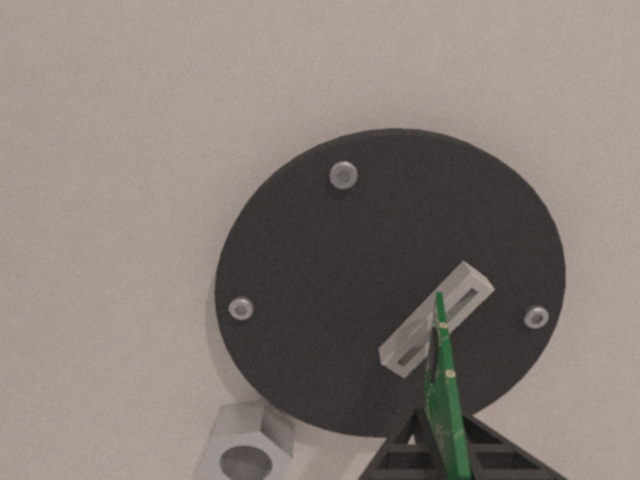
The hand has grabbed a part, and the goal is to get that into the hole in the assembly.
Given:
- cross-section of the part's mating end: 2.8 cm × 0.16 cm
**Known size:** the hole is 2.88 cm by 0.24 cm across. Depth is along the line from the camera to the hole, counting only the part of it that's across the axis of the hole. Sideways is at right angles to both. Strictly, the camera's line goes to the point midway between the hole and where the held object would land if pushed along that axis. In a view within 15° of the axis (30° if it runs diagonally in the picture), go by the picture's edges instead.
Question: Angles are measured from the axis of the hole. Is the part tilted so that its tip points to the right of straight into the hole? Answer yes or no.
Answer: yes

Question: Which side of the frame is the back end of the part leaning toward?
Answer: Left

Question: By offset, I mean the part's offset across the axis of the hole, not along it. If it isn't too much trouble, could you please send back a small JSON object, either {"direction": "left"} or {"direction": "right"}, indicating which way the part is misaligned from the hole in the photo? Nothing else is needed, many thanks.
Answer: {"direction": "left"}

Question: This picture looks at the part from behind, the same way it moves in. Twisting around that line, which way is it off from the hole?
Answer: Counterclockwise.

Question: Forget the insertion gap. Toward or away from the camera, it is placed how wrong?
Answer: Too far away from the camera

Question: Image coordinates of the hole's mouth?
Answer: [436, 329]

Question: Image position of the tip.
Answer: [432, 338]

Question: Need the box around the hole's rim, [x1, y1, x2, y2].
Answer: [396, 287, 478, 367]

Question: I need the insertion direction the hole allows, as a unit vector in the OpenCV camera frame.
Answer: [0.00, -0.41, 0.91]

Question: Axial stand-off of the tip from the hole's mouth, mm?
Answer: 2 mm

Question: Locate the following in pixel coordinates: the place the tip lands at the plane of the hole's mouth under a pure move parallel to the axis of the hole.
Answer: [430, 333]

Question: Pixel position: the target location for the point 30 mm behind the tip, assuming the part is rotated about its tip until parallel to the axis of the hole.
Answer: [468, 430]
